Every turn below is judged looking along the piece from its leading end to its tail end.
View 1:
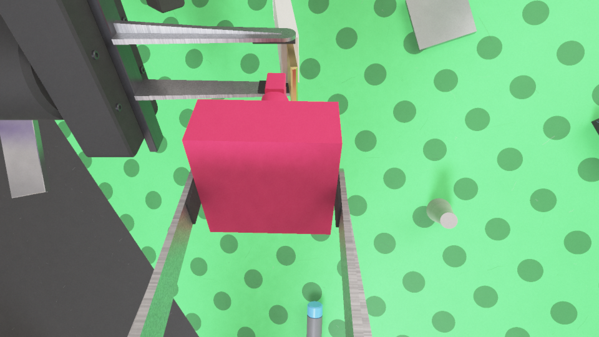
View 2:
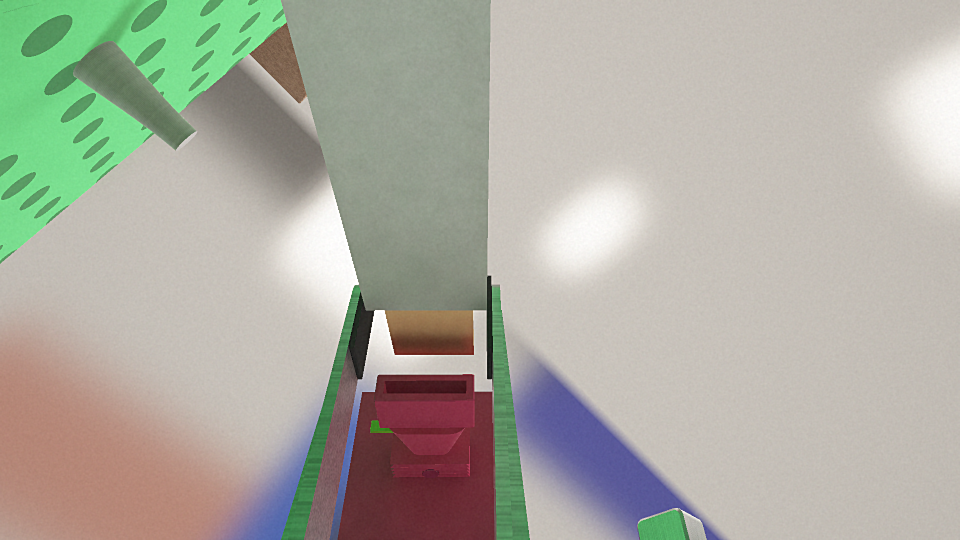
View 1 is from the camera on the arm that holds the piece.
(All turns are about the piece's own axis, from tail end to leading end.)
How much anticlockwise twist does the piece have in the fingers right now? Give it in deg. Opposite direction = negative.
0
